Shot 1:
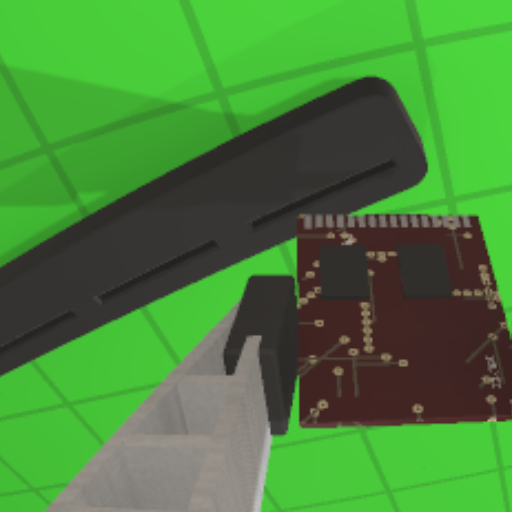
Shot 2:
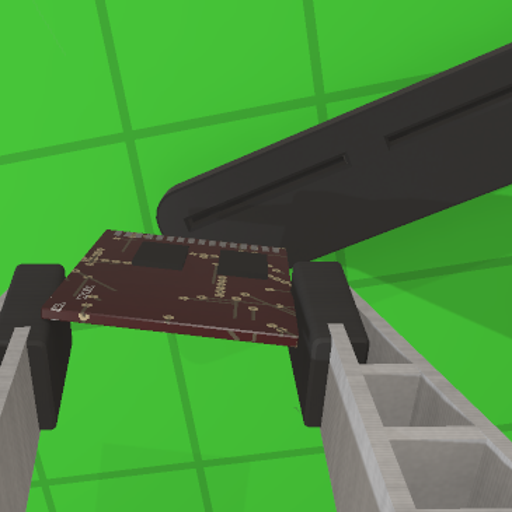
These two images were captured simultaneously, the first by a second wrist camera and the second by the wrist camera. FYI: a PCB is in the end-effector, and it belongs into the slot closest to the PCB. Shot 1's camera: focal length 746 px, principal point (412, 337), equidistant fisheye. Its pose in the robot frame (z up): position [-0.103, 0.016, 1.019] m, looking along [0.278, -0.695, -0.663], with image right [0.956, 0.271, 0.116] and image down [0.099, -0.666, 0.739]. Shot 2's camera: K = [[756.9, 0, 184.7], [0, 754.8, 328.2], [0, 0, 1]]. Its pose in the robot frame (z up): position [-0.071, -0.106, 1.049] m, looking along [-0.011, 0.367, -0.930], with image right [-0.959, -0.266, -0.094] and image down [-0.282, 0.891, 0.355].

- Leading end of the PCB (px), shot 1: (388, 217)
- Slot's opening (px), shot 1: (319, 196)
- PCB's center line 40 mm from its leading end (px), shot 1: (411, 381)
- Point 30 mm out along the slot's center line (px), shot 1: (323, 294)
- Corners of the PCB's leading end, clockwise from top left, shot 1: (297, 214), (477, 214), (476, 220), (297, 221)
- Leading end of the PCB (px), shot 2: (195, 242)
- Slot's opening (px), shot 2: (265, 193)
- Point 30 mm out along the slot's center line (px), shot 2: (266, 226)
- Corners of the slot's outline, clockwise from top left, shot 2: (187, 220), (344, 156), (347, 164), (190, 228)
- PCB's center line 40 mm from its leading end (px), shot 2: (174, 309)
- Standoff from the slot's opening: 17.0 mm
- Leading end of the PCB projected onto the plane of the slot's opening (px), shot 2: (201, 222)
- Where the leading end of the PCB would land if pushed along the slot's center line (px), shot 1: (381, 167)

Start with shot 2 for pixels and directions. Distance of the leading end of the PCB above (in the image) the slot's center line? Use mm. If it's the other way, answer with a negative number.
-6.6

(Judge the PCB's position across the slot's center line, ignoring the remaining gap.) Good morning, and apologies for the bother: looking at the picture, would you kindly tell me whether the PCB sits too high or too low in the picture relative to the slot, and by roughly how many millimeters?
Too low, by 6.6 mm

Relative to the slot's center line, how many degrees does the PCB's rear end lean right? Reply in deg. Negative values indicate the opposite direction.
0

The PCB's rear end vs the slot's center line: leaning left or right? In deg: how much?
0 degrees

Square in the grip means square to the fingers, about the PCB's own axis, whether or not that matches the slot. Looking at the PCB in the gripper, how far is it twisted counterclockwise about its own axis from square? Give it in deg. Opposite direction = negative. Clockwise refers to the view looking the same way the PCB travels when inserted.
-5

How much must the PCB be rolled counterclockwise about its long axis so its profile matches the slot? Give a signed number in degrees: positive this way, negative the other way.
29

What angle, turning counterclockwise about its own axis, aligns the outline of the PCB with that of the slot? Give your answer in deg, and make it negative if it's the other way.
29
